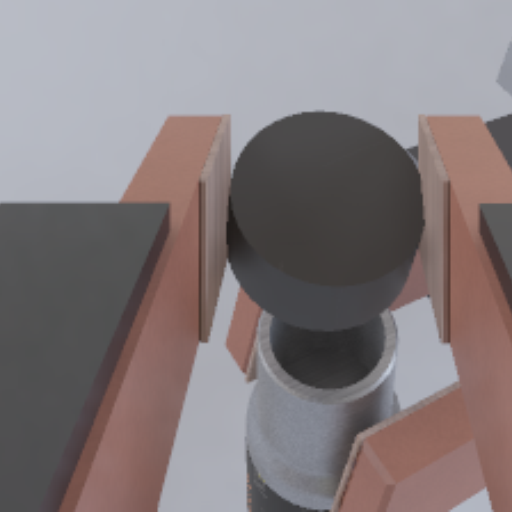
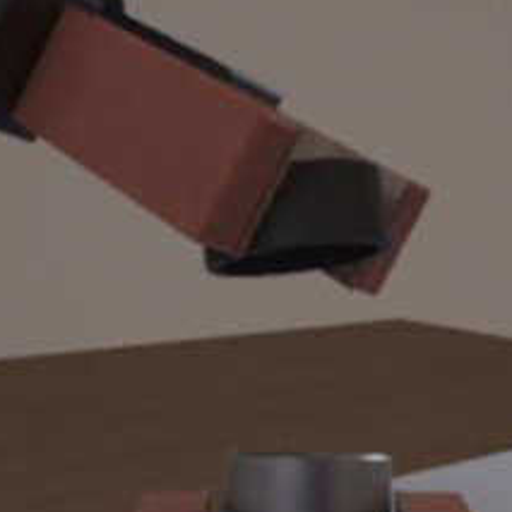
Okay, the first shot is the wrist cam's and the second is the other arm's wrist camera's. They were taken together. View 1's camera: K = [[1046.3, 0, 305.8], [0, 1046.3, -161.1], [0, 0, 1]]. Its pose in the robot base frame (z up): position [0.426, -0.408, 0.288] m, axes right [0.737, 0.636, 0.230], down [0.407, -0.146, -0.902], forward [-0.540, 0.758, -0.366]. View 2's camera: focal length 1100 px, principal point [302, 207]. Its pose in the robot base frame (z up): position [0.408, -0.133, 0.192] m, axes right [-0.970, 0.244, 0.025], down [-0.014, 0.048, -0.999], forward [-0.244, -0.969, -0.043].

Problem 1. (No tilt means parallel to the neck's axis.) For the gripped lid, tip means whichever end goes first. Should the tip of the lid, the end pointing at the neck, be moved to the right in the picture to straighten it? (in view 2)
No
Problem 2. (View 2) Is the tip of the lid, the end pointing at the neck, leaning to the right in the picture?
Yes
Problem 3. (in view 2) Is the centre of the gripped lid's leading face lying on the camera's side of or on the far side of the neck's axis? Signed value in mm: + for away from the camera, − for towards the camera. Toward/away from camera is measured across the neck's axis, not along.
+4.0
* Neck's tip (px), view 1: [327, 333]
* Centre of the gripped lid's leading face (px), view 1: [319, 239]
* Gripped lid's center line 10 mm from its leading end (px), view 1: [327, 201]
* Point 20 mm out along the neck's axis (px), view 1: [330, 255]
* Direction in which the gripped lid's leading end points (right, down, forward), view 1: [-0.11, 0.79, 0.61]
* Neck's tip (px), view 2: [308, 453]
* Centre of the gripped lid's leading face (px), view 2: [299, 260]
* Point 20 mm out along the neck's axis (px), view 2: [312, 315]
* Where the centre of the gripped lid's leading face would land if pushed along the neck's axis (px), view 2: [293, 453]
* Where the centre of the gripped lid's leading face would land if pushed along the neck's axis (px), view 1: [315, 355]
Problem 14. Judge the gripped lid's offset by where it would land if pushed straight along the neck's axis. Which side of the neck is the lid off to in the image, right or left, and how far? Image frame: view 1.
Left, 1.9 mm
